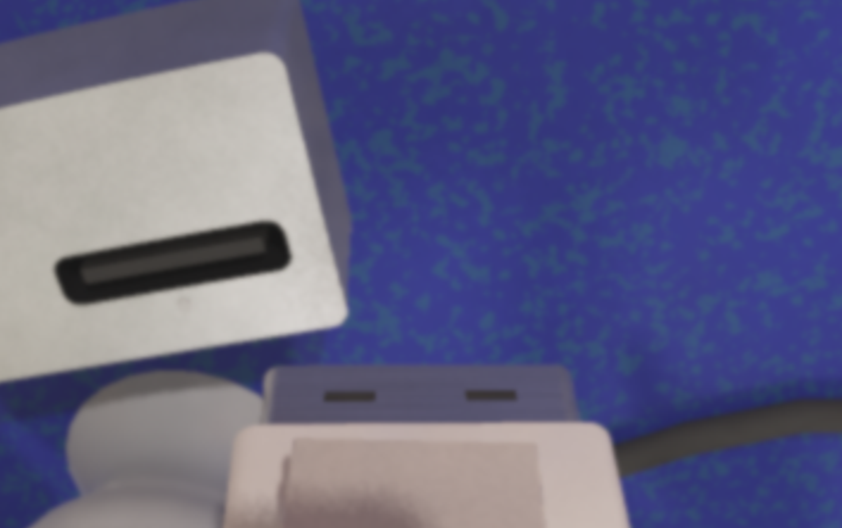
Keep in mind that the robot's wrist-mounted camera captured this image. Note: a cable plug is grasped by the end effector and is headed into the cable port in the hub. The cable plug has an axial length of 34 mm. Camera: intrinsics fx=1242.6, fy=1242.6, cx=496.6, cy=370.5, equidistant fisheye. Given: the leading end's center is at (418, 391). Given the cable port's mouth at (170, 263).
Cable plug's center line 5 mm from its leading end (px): (419, 422)
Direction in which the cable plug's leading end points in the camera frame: [-0.08, -0.63, 0.77]
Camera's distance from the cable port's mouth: 17.2 cm
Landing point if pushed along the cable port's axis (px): (412, 209)
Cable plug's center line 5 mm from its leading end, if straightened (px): (419, 422)

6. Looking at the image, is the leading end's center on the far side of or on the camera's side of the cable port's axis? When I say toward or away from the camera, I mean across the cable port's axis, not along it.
Camera's side

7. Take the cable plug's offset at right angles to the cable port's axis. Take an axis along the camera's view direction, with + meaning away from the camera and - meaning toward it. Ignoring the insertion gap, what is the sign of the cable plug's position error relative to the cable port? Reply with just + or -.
-

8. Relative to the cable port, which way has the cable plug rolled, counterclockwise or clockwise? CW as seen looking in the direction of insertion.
Clockwise

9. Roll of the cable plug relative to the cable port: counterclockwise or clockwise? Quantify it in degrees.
Clockwise, 11.2°

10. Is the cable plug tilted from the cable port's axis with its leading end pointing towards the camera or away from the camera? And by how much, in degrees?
Towards, 0.3°

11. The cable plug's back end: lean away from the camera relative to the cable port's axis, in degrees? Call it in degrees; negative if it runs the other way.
0.3
